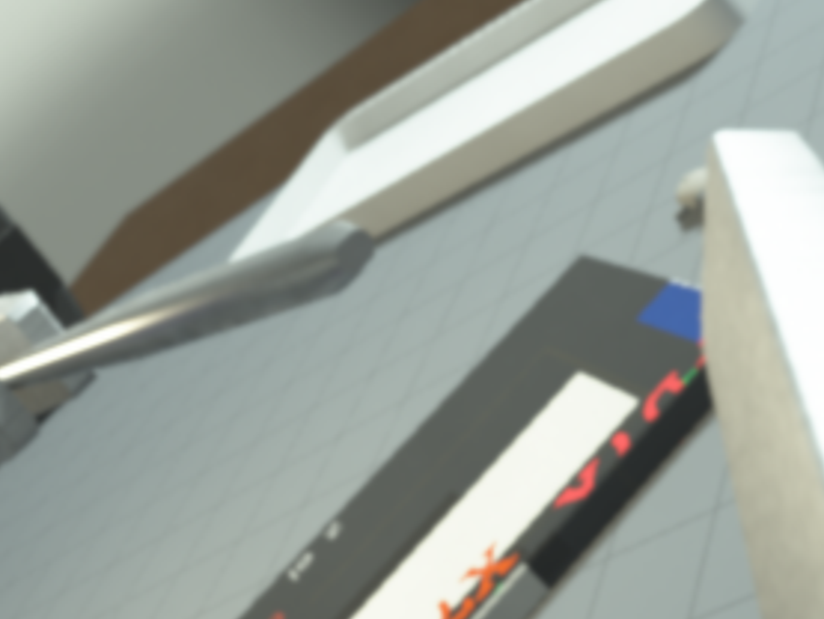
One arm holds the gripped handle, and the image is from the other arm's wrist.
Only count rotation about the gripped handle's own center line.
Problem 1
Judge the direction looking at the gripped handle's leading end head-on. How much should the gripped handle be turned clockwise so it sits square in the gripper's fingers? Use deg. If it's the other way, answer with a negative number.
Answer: -4
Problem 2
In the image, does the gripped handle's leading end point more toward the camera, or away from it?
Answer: Toward
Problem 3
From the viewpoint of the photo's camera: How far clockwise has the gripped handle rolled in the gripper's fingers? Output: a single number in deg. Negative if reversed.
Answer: +4
